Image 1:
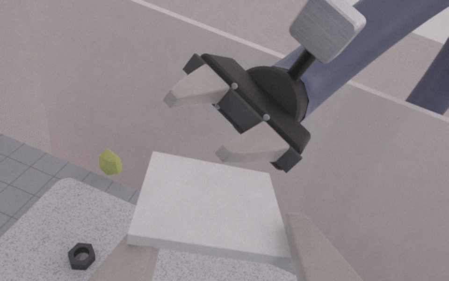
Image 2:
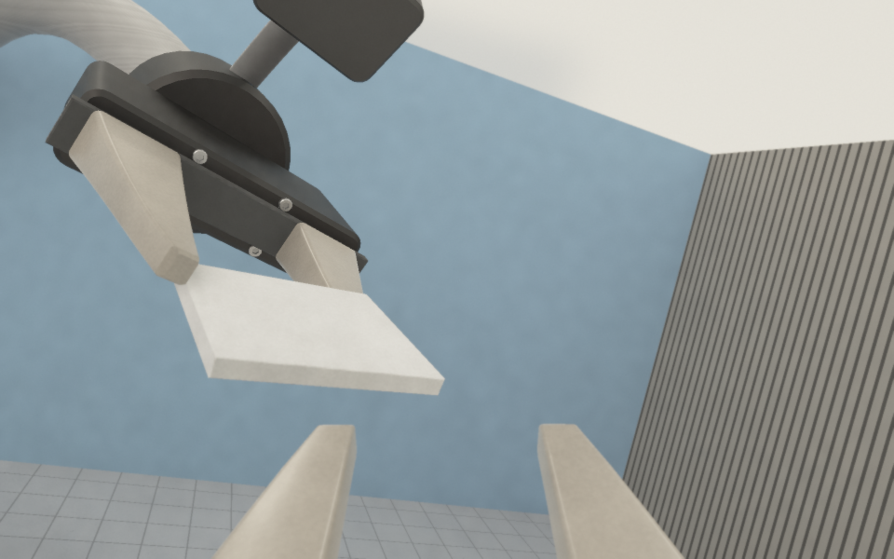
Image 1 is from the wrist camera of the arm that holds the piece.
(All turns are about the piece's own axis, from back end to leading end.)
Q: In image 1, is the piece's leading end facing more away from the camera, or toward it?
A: Away

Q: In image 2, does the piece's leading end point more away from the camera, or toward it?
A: Toward

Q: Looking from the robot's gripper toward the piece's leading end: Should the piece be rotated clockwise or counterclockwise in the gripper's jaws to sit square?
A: Counterclockwise

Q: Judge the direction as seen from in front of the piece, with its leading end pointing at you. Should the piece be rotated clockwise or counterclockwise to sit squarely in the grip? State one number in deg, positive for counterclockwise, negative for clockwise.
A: -15

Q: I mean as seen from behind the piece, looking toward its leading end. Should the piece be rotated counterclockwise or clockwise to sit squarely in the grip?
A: Counterclockwise
